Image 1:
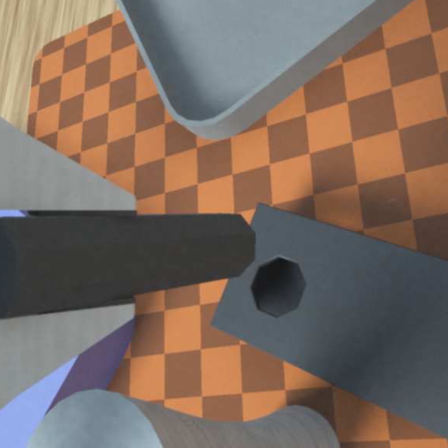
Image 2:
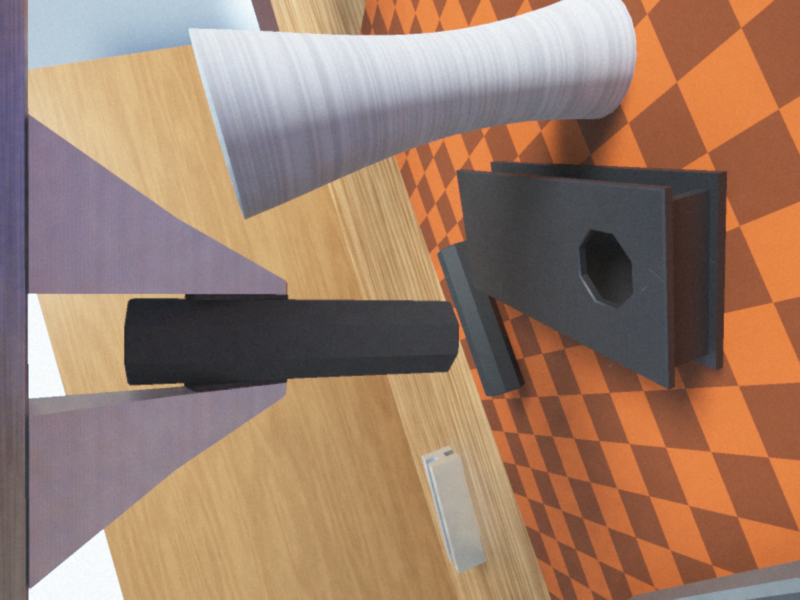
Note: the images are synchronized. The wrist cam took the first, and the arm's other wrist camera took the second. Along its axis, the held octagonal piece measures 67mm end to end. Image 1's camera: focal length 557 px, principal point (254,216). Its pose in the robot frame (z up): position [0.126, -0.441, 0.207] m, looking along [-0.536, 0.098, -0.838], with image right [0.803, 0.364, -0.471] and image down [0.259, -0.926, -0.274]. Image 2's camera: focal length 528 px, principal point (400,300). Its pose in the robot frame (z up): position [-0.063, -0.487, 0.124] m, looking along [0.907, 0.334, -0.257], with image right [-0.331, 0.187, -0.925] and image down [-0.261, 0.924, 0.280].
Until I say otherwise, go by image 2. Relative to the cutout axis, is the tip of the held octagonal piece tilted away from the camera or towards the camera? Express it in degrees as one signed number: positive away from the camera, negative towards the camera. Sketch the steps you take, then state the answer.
If it were straight, the held octagonal piece would be seen about 72° from end-on
It's seen about 65° from end-on
Its tail end leans 72 - 65 = 7° towards the camera, so its tip points away from the camera
So: 7

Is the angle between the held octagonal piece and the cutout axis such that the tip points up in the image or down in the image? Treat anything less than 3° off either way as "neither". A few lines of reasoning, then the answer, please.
Tip at (444,335)
50 mm back along its center line: (222,339)
If it were straight, that would be at (232,405)
The difference has a component of 64.9 px up in the image
At about 4.79 px/mm, that's 64.9 / 4.79 = 13.5 mm
Its tail end leans asin(13.5 / 50) = 16° that way, so its tip points down in the image
So: Down

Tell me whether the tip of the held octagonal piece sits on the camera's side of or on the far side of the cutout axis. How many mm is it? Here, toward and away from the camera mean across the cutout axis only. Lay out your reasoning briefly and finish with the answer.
Image 2: tip at (444,335), cutout at (603,269)
Image 1: tip at (230,244), cutout at (277,285)
Let g be the gap along the axis, d the offset away from image 2's camera, and s the offset downward in image 2
s ≈ 3.2 mm
In image 2 it looks 38.0 mm out along the axis: 0.81 g + 0.59 d - 0.01 s = 38.0
In image 1 it looks 15.3 mm out along the axis: 0.47 g - 0.81 d + 0.37 s = 15.3
Solving: g = 41.9 mm, d = 6.9 mm
So: 6.9 mm to the far side

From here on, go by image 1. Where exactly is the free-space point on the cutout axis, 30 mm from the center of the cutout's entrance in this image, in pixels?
(231,268)

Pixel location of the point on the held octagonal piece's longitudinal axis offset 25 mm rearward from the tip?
(165,250)

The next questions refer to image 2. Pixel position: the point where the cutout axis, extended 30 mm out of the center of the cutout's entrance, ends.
(496,304)

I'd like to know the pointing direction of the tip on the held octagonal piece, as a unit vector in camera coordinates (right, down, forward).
[0.94, 0.01, 0.34]

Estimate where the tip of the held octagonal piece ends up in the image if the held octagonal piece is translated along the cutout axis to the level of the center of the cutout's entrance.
(591,286)

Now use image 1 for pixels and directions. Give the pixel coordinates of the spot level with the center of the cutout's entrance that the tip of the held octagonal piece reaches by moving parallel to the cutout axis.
(296,274)

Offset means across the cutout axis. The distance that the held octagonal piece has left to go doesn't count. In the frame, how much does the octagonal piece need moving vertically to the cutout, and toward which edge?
5.9 mm, toward the bottom edge

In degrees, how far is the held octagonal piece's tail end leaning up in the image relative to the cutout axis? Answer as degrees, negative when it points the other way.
-17

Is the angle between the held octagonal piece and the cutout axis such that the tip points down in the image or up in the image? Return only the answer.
Up
